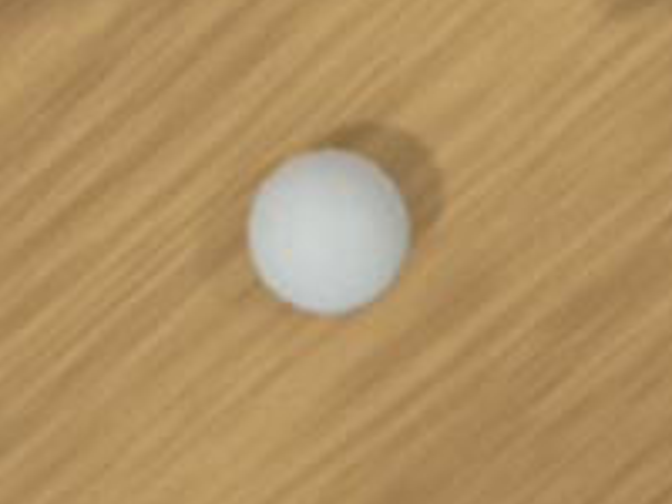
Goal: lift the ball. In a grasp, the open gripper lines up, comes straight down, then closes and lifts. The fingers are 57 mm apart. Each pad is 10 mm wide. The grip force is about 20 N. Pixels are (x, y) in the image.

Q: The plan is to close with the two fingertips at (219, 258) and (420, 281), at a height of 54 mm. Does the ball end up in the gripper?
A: No.
